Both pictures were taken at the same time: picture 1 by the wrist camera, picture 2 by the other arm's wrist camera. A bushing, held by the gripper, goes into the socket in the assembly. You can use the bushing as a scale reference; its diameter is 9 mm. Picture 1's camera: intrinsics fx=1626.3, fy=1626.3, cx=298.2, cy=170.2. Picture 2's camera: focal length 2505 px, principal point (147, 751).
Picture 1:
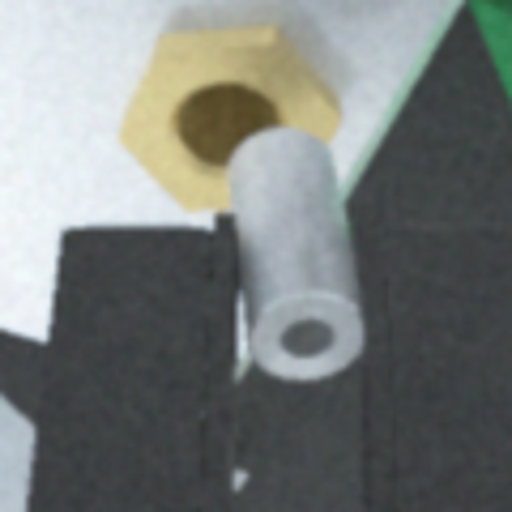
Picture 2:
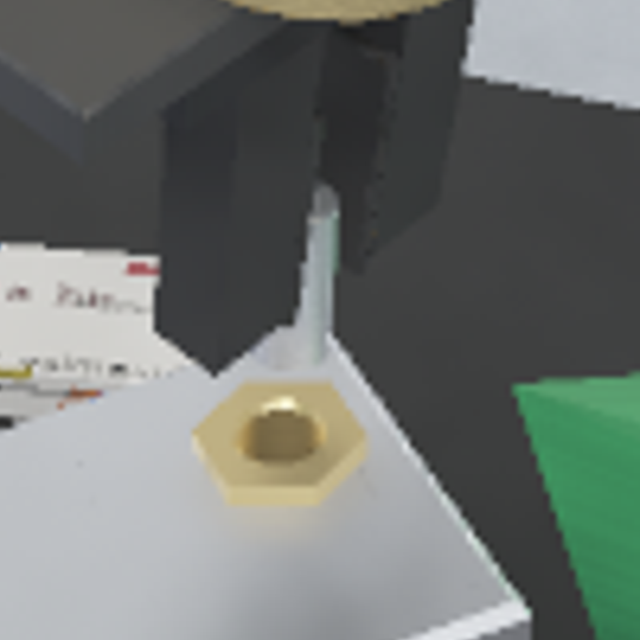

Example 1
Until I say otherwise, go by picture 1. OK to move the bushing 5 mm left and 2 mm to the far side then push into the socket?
Not yet. Swing the bushing's rear end 6° left, pivoting on its leading end. Then make that move, and guide it straight in.
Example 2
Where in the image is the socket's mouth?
(228, 131)
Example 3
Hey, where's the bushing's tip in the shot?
(281, 171)
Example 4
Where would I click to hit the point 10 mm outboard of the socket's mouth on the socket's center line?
(224, 201)
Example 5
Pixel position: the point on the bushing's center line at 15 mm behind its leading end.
(300, 294)
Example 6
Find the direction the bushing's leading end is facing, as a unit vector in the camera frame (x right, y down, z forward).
[-0.10, -0.63, 0.77]
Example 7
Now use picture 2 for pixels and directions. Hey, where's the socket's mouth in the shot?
(279, 432)
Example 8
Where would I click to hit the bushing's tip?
(289, 347)
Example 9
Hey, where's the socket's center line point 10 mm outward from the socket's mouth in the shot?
(273, 365)
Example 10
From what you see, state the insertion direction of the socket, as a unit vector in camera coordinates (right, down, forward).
[0.11, 0.64, 0.76]
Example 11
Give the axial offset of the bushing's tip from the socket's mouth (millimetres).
8 mm
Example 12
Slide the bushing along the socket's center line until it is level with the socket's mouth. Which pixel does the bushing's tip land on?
(294, 403)
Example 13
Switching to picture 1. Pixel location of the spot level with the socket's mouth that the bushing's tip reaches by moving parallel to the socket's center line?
(282, 113)
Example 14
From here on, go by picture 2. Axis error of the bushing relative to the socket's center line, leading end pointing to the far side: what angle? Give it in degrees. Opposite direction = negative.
-3
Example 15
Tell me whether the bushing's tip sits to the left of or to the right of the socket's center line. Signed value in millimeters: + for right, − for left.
2
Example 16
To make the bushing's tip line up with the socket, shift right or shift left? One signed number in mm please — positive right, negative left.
-2
